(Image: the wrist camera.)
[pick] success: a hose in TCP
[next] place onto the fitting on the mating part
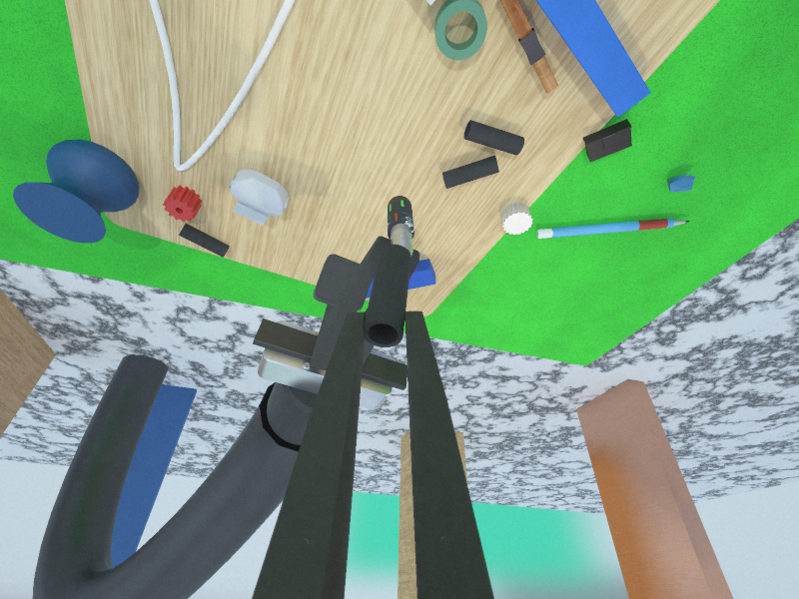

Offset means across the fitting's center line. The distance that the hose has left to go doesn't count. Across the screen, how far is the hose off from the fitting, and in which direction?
3 mm to the left
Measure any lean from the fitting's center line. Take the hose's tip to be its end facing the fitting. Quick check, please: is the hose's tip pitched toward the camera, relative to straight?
Yes
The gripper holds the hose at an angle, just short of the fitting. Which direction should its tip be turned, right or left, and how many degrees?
Left, 6 degrees
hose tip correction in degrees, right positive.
-6
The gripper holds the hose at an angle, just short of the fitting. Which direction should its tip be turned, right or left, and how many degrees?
Left, 6 degrees
